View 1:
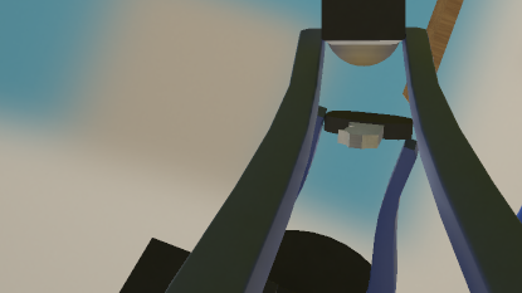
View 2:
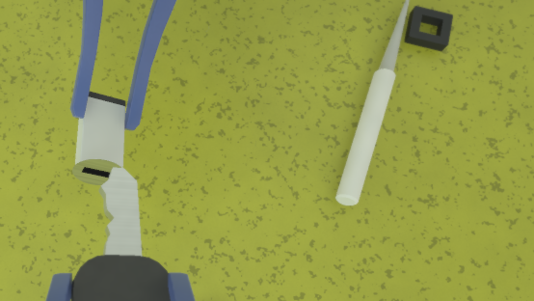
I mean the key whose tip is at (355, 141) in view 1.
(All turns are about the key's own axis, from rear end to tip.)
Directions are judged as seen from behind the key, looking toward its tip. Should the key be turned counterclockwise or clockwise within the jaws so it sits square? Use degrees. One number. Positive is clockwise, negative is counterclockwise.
-14
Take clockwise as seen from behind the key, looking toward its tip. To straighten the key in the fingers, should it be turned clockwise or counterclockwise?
Counterclockwise
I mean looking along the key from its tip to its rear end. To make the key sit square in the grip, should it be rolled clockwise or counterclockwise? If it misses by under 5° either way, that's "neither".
Clockwise
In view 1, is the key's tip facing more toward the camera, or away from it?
Toward
